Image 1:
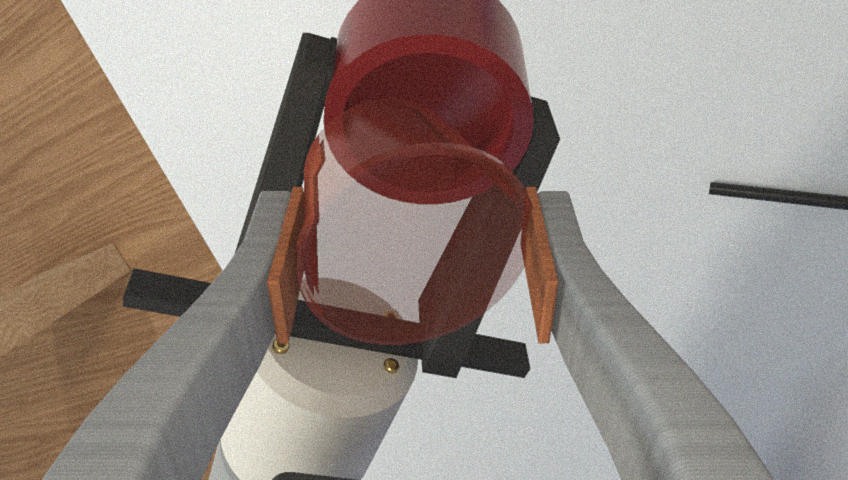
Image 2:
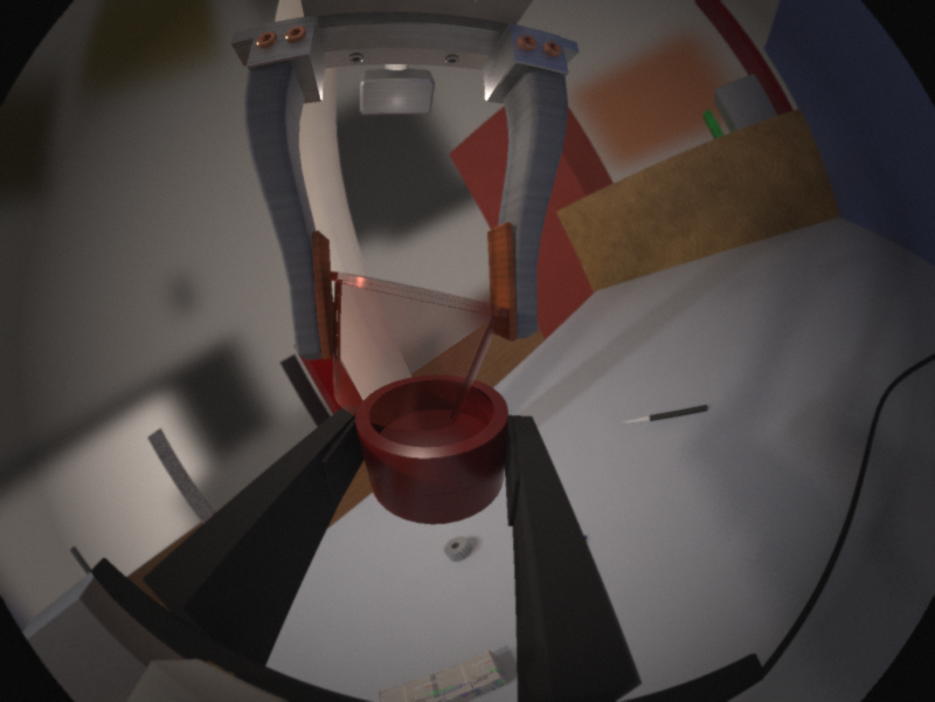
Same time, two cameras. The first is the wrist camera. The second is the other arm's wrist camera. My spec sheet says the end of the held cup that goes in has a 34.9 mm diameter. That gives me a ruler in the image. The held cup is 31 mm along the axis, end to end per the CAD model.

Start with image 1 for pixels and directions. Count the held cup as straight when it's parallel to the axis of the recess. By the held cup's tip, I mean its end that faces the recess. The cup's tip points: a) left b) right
a
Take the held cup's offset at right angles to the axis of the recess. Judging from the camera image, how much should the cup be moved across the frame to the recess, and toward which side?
10 mm toward the right
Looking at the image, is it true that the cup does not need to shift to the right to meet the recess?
No
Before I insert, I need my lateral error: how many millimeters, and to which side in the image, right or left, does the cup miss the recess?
10 mm, left
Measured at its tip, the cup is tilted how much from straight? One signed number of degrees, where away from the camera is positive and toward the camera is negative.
+9°
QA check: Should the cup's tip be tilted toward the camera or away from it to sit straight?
The tip should be tilted 9° toward the camera.
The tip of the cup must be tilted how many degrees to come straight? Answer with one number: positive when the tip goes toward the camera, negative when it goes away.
+9°
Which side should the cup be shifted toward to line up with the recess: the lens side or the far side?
the lens side
